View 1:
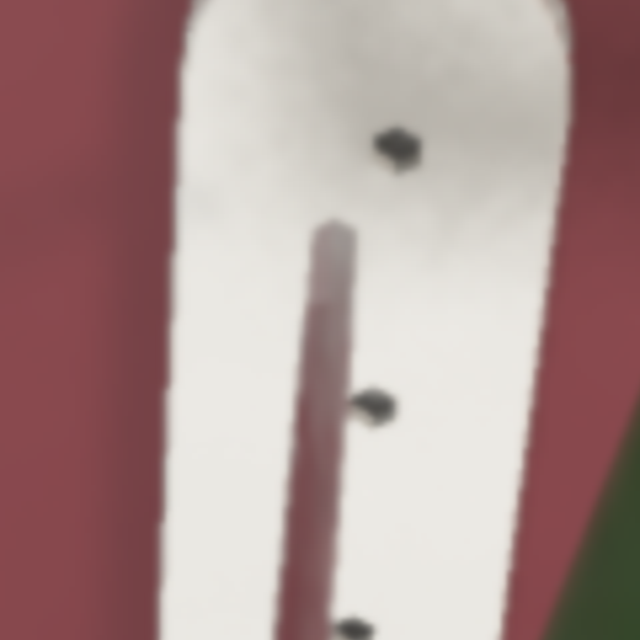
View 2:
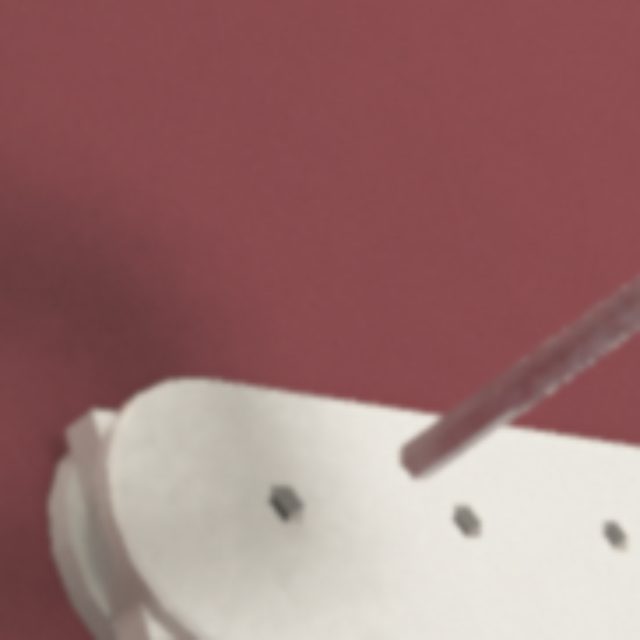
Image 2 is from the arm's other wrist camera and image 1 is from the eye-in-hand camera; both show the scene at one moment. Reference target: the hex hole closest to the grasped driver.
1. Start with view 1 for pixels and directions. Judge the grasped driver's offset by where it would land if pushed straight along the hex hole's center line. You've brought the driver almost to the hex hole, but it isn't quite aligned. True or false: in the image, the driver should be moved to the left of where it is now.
False
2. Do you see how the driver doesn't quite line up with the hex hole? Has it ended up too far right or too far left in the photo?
It's ended up too far left.
